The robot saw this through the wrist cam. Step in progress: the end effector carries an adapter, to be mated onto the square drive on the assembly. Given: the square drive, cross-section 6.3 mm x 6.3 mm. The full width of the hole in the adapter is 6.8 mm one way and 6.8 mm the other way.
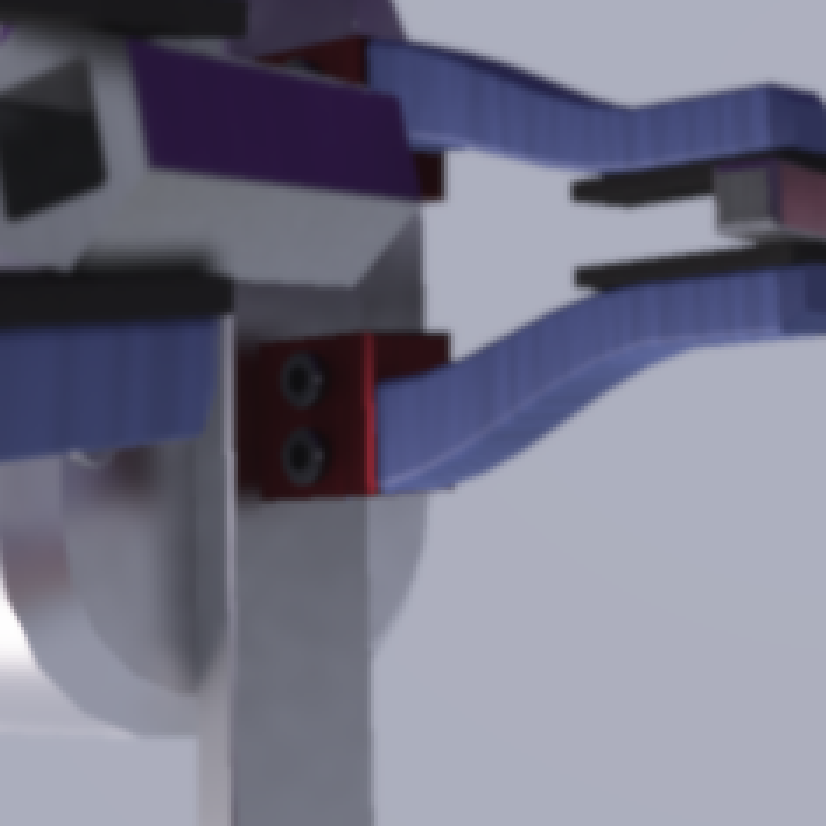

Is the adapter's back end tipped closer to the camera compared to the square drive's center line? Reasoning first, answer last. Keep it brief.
Leading end at (335, 179)
20 mm back along its center line: (79, 144)
If it were straight, that would be at (97, 137)
The difference has a component of 15.9 px farther from the camera
At about 16.02 px/mm, that's 15.9 / 16.02 = 1.0 mm
Its back end leans asin(1.0 / 20) = 3° that way, so its leading end points closer to the camera
=> No
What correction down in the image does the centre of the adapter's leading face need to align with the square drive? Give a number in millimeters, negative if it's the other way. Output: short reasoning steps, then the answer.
Leading end at (335, 179), square drive at (743, 196)
Gap along the axis ≈ 54.7 mm
Pushed straight on, it lands at (708, 244)
Its miss has a component of 55.0 px down in the image
Scale that way ≈ 11.54 px/mm
Offset = 55.0 / 11.54 = 4.8 mm
=> -4.8
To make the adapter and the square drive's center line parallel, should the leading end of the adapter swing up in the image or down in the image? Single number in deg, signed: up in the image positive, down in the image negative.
-2
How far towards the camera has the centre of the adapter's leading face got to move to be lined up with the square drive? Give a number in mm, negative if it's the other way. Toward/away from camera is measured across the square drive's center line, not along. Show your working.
Leading end at (335, 179), square drive at (743, 196)
Gap along the axis ≈ 54.7 mm
Pushed straight on, it lands at (708, 244)
Its miss has a component of 24.2 px farther from the camera
Scale that way ≈ 10.55 px/mm
Offset = 24.2 / 10.55 = 2.3 mm
=> 2.3
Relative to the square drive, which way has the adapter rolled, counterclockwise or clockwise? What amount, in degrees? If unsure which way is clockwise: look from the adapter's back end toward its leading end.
Counterclockwise, 11°
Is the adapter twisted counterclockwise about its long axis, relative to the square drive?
Yes
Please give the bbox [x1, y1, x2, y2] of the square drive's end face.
[714, 163, 773, 229]
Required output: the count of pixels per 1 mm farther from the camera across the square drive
10.6
